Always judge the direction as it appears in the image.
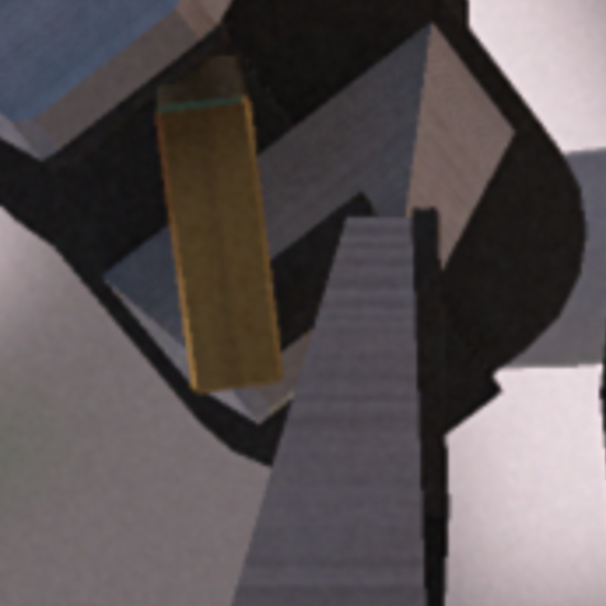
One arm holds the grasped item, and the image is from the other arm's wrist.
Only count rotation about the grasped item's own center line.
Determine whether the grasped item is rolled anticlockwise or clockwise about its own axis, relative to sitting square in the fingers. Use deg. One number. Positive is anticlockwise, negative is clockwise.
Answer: -31.0
